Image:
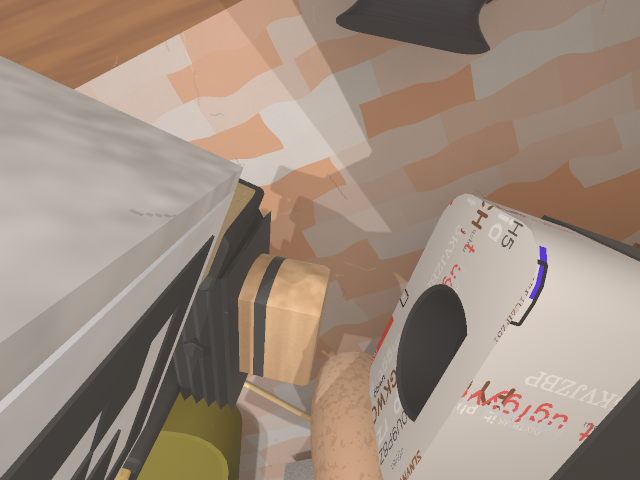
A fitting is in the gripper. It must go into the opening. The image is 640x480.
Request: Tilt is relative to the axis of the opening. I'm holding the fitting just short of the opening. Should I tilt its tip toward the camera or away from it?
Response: Away from the camera.

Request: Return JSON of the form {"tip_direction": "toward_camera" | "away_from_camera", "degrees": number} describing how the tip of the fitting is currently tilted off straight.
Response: {"tip_direction": "toward_camera", "degrees": 11}

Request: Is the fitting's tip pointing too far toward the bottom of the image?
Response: No

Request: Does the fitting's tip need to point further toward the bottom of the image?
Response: Yes

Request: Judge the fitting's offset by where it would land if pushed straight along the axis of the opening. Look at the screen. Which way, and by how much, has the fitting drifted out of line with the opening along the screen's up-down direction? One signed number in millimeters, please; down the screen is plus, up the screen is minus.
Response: +2.4 mm

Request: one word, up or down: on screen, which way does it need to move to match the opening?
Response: up

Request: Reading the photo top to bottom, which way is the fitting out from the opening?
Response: Toward the bottom

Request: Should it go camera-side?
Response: No.

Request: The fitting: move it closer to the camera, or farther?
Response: Farther
